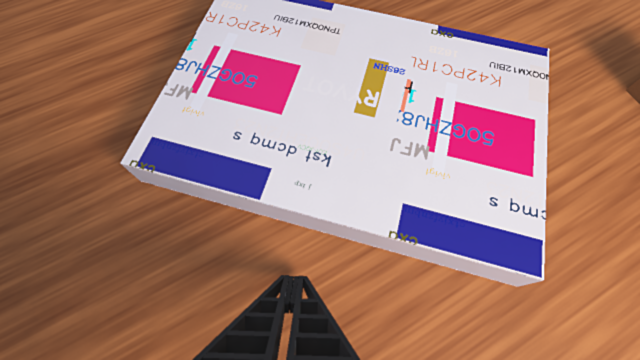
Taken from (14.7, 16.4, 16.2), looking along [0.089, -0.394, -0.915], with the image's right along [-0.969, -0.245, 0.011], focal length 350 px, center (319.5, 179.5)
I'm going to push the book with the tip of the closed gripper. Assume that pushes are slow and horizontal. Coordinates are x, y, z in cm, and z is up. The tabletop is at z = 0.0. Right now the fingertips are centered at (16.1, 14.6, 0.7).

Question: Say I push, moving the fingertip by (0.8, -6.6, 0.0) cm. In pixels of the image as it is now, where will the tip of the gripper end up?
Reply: (314, 145)

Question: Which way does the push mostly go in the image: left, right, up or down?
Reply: up

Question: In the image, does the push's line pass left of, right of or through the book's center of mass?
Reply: Left of it

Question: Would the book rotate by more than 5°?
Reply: Yes
